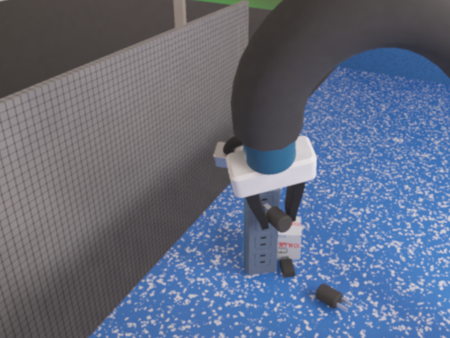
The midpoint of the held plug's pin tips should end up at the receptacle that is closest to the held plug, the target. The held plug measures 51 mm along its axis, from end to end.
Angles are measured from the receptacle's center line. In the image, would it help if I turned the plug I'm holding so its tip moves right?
Yes
